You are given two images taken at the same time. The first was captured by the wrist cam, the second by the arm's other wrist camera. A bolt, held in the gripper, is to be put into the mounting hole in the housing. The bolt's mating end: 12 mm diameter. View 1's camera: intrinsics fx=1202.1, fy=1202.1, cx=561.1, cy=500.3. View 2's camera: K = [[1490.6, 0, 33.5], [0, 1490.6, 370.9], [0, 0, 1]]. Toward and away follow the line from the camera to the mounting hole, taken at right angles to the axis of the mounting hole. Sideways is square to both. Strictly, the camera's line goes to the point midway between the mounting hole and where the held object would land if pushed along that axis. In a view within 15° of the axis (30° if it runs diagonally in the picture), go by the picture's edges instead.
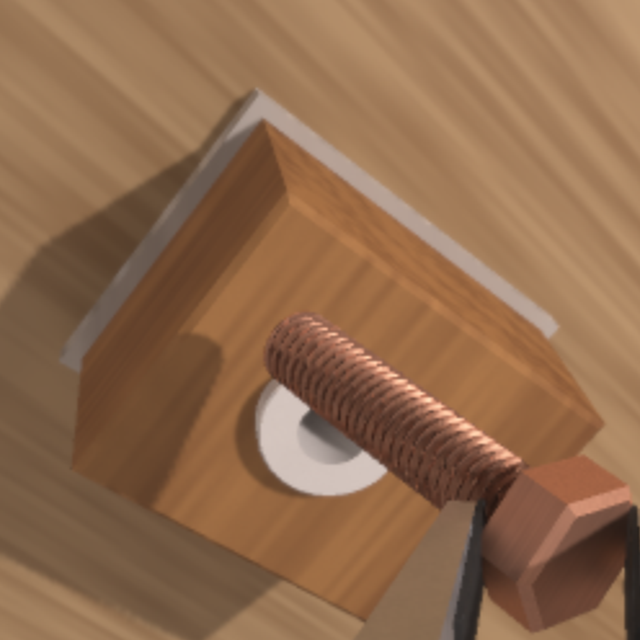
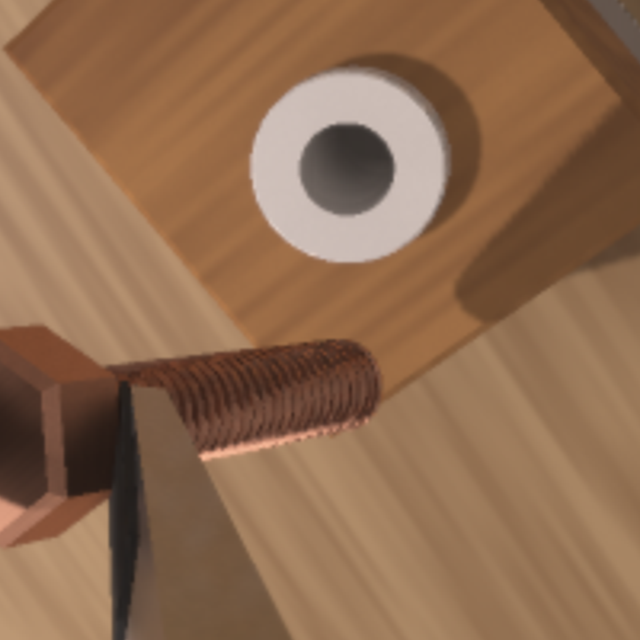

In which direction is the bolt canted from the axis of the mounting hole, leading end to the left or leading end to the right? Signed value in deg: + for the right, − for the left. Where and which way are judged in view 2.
28.2
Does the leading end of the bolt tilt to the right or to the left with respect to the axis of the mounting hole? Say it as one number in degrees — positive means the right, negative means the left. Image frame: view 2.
28.2
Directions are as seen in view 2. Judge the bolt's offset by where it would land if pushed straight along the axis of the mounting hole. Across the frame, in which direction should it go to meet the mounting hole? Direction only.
left
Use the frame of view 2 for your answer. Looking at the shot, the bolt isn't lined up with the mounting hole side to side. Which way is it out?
Right
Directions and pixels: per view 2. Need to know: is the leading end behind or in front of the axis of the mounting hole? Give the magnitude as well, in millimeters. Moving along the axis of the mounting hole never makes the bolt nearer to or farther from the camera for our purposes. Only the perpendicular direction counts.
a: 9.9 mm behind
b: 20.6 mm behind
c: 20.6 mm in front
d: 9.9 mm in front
b
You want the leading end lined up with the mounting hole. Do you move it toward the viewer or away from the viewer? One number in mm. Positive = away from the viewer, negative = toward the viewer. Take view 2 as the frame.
-20.6
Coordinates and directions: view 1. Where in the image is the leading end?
(296, 346)
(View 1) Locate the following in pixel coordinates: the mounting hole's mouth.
(334, 432)
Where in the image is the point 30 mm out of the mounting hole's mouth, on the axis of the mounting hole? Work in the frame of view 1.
(360, 525)
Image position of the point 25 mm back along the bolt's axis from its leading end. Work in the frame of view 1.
(399, 424)
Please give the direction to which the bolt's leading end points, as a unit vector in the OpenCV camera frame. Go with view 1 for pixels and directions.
[-0.69, -0.50, 0.53]
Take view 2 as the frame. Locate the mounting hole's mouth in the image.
(346, 169)
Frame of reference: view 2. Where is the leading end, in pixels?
(344, 384)
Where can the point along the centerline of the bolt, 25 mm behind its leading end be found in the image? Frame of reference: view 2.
(221, 403)
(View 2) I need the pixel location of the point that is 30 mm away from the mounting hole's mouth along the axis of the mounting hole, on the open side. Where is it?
(307, 225)
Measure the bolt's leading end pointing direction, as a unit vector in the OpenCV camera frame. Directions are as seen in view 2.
[0.71, -0.08, 0.70]
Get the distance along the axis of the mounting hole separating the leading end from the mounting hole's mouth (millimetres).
15.5 mm
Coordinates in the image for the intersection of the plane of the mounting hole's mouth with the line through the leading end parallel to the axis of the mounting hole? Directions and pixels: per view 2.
(361, 345)
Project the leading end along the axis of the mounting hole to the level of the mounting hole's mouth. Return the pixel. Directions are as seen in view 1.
(285, 306)
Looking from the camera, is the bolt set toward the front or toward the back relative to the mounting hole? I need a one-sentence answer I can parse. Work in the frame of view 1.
It is set toward the front.
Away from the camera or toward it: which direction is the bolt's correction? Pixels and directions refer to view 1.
Away from the camera.
